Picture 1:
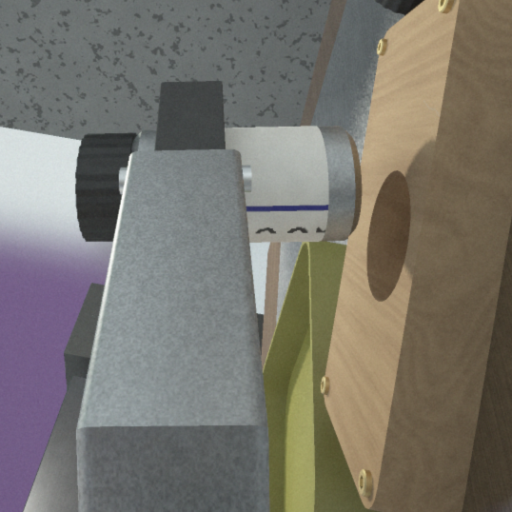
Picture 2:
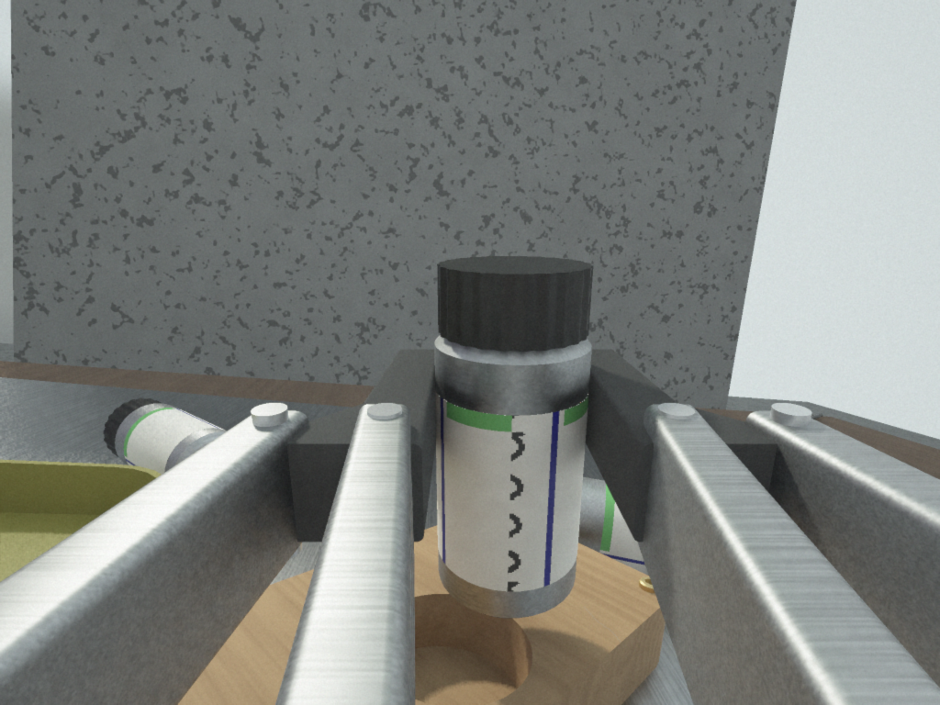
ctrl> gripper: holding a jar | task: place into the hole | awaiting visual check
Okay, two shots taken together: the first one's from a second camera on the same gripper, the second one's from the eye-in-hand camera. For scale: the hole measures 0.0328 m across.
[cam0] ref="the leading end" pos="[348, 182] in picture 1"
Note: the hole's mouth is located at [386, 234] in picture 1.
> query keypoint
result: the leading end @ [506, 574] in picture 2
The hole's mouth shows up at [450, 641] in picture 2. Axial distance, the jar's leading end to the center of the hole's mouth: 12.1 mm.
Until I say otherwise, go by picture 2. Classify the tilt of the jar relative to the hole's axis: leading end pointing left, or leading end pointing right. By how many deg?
Right, 5°

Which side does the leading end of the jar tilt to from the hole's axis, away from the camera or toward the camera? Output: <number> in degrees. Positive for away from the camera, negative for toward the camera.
10

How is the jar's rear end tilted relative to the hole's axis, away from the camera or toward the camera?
Toward

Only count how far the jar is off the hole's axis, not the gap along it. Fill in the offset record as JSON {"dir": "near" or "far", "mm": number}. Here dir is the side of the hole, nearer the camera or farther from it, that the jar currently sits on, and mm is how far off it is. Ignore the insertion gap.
{"dir": "far", "mm": 7}

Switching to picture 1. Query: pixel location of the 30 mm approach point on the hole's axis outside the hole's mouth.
[267, 214]

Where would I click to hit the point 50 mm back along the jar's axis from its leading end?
[145, 186]

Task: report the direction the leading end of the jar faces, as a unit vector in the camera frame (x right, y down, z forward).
[1.00, -0.02, -0.02]

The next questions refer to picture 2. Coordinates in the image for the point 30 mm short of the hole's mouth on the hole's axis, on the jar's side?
[466, 499]

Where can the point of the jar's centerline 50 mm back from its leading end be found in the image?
[512, 342]

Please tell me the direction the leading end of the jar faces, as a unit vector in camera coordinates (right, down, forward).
[0.00, 0.96, 0.29]

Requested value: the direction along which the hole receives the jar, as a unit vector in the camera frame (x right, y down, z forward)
[-0.10, 0.99, 0.13]

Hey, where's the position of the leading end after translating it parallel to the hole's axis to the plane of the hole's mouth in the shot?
[499, 627]

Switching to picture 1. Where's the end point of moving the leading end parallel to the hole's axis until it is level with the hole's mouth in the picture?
[397, 191]

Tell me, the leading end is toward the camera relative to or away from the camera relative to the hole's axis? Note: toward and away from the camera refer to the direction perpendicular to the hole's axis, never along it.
Toward

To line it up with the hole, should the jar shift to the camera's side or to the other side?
the other side

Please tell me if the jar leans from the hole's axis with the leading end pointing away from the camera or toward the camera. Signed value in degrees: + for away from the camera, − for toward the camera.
1

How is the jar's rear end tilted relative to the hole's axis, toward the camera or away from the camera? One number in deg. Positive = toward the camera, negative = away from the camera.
1
